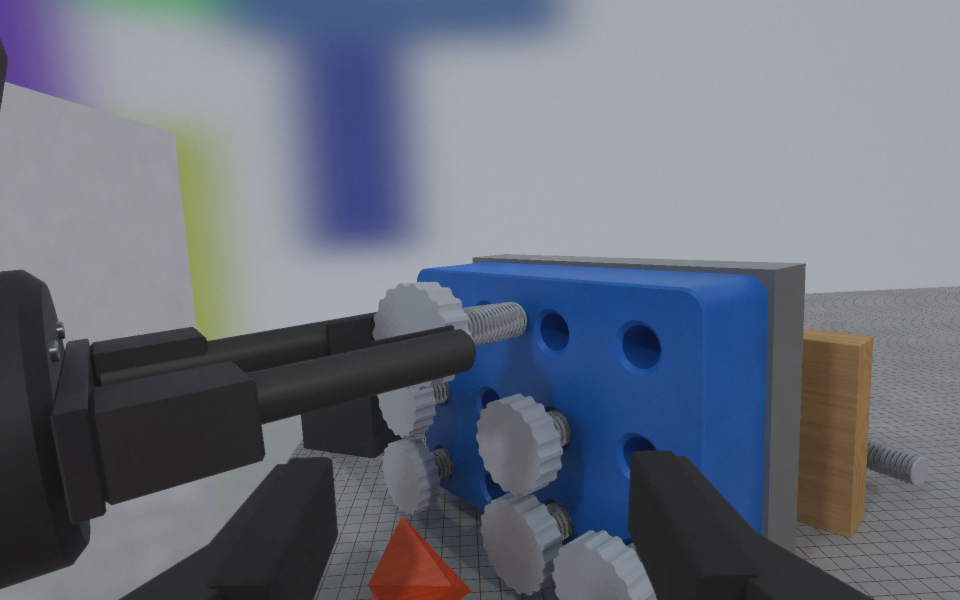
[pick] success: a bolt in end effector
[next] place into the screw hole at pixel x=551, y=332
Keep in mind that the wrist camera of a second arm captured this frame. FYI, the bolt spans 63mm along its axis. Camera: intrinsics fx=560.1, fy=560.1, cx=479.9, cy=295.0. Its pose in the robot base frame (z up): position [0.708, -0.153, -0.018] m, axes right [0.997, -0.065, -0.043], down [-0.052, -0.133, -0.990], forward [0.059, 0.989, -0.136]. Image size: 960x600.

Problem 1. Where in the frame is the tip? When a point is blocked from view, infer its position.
(513, 319)
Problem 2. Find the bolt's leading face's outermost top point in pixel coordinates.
(509, 303)
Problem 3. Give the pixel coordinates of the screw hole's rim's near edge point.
(565, 330)
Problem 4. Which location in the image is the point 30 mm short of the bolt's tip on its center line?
(469, 326)
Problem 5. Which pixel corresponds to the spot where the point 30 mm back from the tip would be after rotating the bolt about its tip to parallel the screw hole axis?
(459, 330)
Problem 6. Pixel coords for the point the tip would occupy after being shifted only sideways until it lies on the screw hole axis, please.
(545, 334)
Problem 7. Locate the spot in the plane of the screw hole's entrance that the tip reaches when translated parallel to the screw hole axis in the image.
(518, 318)
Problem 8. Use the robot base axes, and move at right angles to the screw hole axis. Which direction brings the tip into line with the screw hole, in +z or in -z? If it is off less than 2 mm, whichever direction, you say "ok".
-z
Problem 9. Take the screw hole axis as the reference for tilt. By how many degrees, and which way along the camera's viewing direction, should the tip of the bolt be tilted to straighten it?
12° toward the camera
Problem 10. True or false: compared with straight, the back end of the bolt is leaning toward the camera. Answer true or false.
true
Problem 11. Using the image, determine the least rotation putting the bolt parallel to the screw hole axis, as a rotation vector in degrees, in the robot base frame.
[2, -3, -11]
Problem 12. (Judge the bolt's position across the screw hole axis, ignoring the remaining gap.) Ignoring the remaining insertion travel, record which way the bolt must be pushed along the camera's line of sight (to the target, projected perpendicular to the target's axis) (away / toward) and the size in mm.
Toward, 17.9 mm
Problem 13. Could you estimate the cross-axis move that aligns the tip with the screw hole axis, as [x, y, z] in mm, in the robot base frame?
[11.5, -15.9, -4.0]
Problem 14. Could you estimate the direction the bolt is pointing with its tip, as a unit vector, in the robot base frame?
[0.68, 0.73, -0.07]
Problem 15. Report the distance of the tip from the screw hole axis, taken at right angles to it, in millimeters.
20.0 mm
